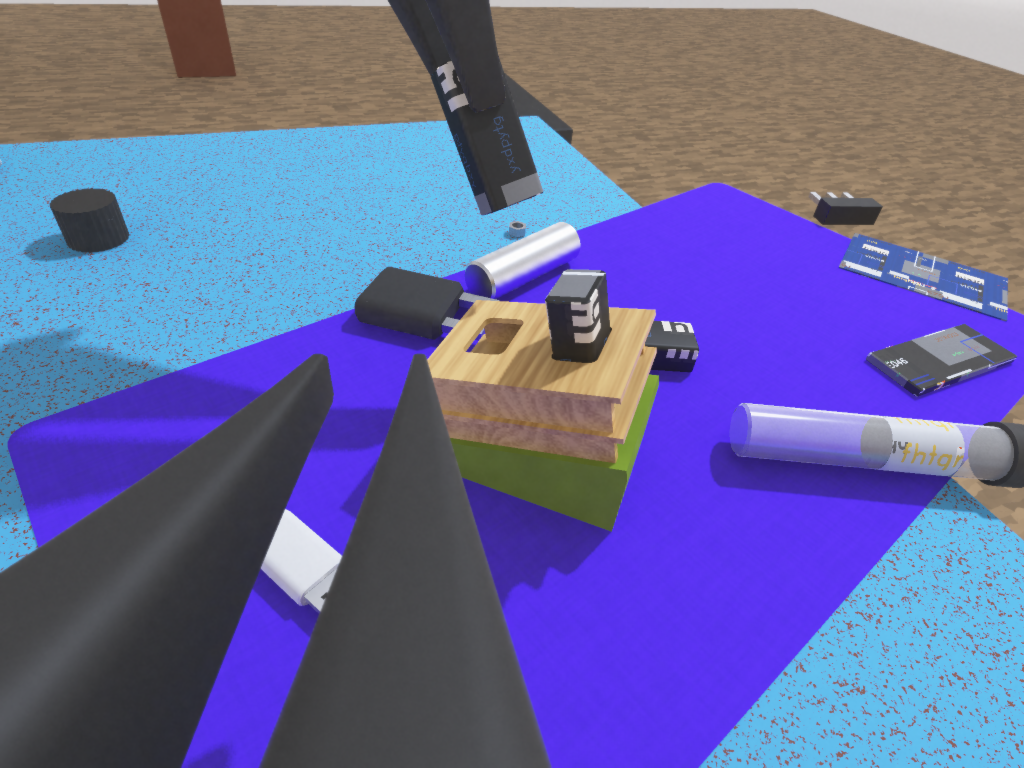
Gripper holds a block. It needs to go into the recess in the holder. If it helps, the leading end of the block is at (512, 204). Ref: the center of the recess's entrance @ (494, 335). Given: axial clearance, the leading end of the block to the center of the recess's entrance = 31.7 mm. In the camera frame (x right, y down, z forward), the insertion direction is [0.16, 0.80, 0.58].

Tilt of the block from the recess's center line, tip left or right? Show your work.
Tip at (512, 204)
30 mm back along its center line: (482, 117)
If it were straight, that would be at (498, 115)
The difference has a component of 15.4 px left
At about 3.02 px/mm, that's 15.4 / 3.02 = 5.1 mm
Its rear end leans asin(5.1 / 30) = 10° that way, so its tip points right
Answer: right
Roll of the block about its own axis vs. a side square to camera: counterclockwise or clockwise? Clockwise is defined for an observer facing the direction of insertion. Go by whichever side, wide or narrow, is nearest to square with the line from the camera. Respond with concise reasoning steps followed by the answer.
Across its tip, its midline runs from (487, 214) to (536, 195)
Square to the camera, that would run from (485, 214) to (539, 194)
So it's rolled about 25° counterclockwise
Answer: counterclockwise
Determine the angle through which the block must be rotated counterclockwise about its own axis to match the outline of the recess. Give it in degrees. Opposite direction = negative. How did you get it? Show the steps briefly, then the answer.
Across its tip, its midline runs from (487, 214) to (536, 195)
Matched to the recess, that would run from (500, 210) to (524, 199)
So it's rolled about 38° clockwise
Answer: +38
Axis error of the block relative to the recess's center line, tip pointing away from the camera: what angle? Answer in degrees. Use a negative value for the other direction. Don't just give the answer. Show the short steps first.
If it were straight, the block would be seen about 71° from end-on
It's seen about 88° from end-on
Its rear end leans 88 - 71 = 17° away from the camera, so its tip points towards the camera
Answer: -17
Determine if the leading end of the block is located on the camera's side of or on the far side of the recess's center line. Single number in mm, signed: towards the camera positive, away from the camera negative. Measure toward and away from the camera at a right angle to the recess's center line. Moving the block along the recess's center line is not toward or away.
-33.0
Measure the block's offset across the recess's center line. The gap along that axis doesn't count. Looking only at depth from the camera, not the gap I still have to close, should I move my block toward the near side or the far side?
Toward the near side.
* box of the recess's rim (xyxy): [460, 317, 526, 355]
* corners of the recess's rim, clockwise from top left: (487, 317), (526, 319), (501, 355), (460, 351)
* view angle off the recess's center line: 59°
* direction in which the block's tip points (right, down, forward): [0.34, 0.89, 0.29]
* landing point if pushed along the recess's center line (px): (525, 284)
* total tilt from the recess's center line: 21°
